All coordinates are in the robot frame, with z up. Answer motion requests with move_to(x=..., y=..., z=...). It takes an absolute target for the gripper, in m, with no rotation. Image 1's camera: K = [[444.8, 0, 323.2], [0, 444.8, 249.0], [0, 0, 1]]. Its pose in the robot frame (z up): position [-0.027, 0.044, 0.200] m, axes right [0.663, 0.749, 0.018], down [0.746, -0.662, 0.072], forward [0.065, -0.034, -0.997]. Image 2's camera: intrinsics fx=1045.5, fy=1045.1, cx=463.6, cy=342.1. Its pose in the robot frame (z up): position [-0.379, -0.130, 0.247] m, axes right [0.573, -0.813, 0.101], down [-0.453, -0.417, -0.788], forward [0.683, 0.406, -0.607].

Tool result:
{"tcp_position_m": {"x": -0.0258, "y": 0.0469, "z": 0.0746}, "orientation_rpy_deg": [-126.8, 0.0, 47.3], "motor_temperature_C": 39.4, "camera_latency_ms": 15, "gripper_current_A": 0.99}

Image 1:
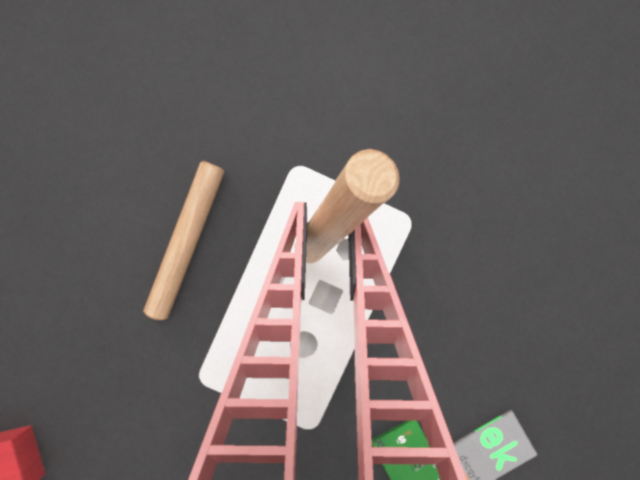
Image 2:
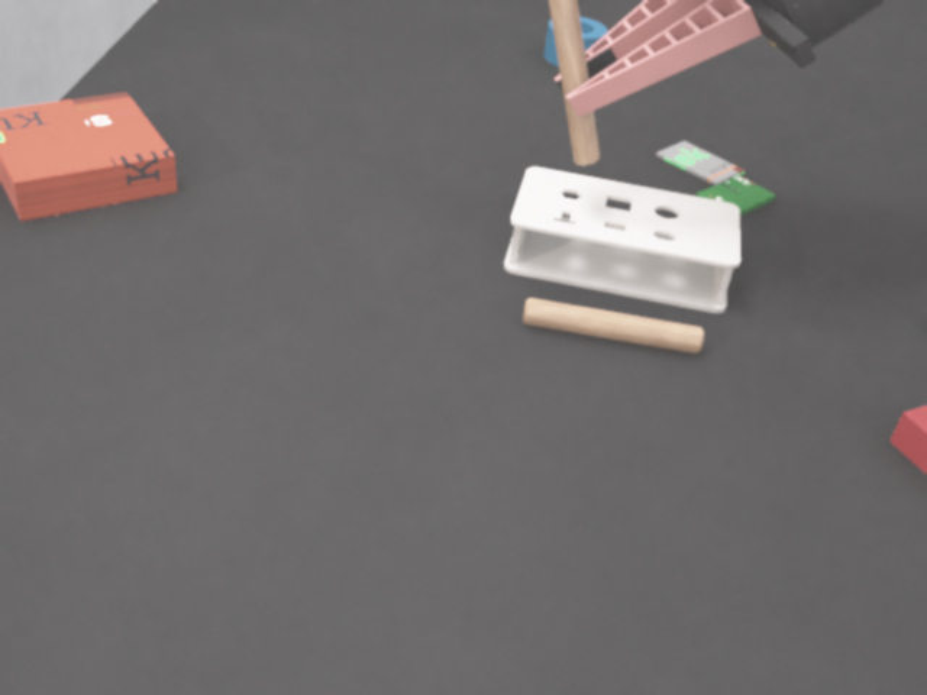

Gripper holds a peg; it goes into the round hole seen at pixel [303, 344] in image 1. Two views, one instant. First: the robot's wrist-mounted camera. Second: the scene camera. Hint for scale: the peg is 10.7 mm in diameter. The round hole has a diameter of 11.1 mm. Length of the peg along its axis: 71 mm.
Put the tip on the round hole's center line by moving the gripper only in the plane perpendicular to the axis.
move_to(x=0.0027, y=0.0182, z=0.0746)

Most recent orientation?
[-126.8, 0.0, 47.3]
